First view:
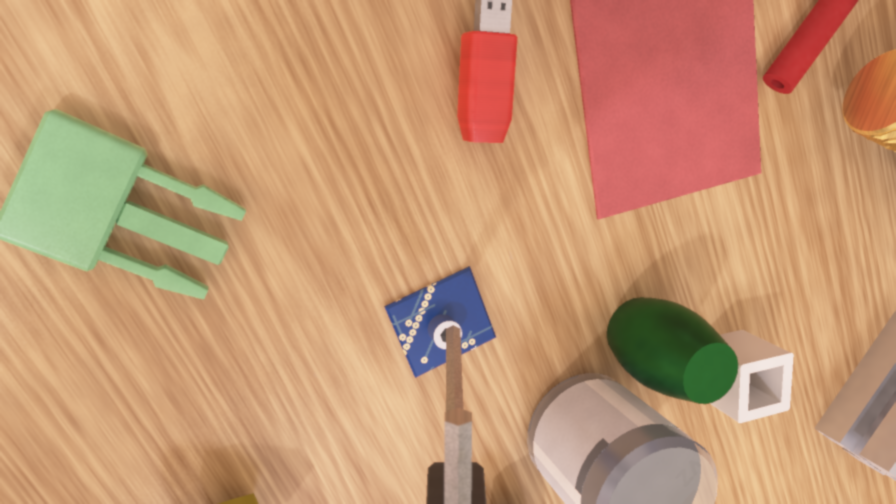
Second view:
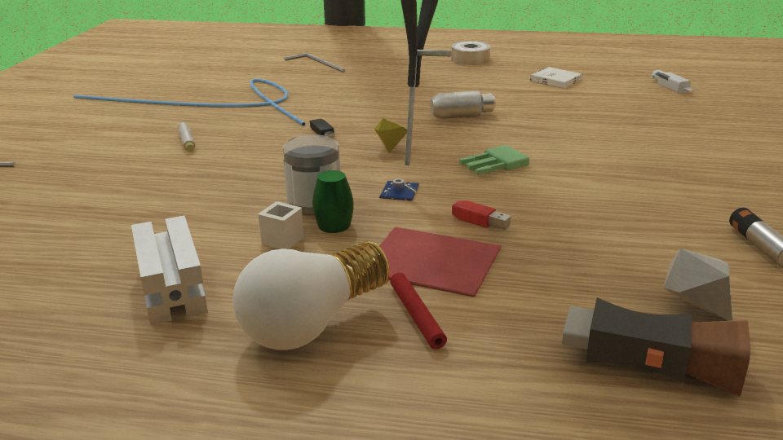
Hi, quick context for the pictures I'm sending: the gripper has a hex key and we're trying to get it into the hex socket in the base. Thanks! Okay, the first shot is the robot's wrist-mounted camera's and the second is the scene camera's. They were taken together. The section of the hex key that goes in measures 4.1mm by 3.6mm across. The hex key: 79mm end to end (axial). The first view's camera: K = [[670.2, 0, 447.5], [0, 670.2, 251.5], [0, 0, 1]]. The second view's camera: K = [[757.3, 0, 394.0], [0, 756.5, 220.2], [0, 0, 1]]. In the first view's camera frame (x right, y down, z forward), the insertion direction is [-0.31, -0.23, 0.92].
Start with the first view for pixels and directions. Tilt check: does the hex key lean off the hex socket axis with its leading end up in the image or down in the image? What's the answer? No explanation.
Up
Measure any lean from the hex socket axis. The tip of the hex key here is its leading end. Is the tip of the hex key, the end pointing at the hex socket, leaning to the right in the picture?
Yes
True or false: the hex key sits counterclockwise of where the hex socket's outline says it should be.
False.
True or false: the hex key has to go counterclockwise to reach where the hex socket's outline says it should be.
True.
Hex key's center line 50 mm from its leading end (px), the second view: (412, 92)
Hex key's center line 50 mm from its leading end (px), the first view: (455, 458)
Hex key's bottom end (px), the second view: (407, 165)
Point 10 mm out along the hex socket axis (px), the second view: (398, 167)
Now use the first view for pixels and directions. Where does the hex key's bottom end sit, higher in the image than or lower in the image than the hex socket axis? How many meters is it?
Higher, 0.0058 m
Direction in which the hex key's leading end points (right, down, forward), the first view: [0.00, -0.35, 0.94]
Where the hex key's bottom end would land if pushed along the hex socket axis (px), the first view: (438, 316)
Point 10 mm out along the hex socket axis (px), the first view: (459, 348)
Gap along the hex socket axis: 0.0123 m
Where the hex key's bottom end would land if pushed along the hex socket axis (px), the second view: (407, 181)
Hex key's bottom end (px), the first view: (453, 331)
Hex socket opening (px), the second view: (398, 180)
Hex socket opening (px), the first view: (447, 335)
